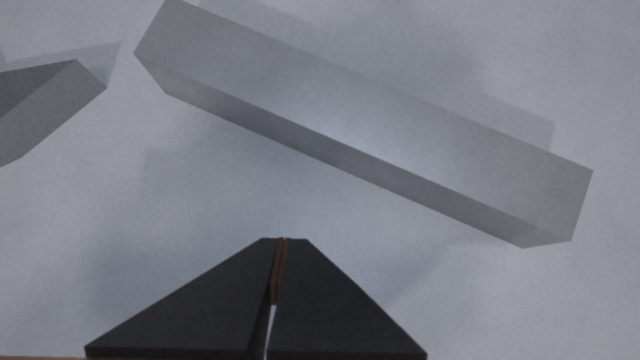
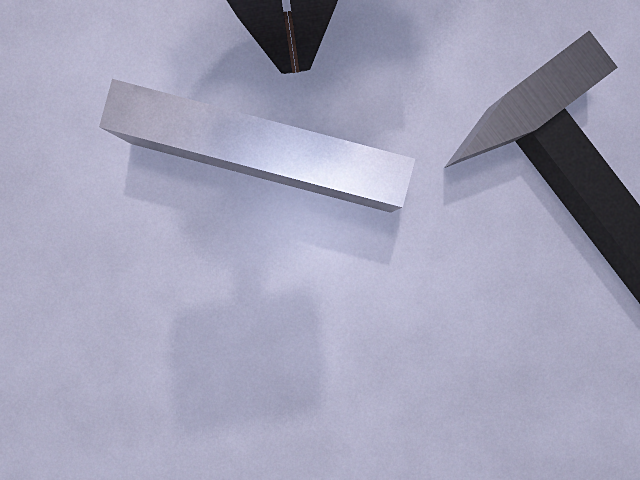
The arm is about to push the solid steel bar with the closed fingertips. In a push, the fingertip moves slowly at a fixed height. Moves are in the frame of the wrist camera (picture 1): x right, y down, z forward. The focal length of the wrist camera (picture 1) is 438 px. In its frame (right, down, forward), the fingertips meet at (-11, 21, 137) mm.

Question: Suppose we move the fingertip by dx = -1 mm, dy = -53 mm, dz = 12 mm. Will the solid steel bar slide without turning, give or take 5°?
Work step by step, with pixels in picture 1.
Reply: The push goes from (284, 247) to (284, 85).
In picture 1, it goes mostly up.
The center of mass is at (352, 127). Projected to the push's height, it's at (351, 132).
The push's line passes left of the center of mass.
Pushing up, left of the center of mass, turns it clockwise.
Answer: No

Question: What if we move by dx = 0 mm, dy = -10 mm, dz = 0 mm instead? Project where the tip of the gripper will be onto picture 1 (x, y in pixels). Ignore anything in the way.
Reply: (284, 215)

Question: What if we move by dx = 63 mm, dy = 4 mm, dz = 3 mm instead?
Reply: (482, 257)

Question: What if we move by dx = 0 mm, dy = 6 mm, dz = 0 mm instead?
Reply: (284, 266)
